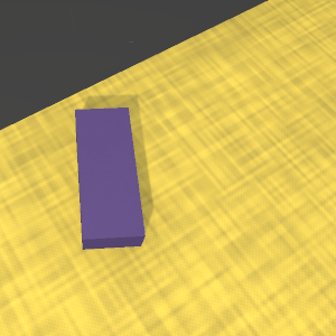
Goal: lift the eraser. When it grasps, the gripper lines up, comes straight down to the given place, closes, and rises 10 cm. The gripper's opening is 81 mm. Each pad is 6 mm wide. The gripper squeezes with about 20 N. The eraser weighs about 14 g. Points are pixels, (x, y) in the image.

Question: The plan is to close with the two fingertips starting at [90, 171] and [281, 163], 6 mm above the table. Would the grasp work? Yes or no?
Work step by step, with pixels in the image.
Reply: Way in: a finger hits the eraser at [87, 156].
Answer: No
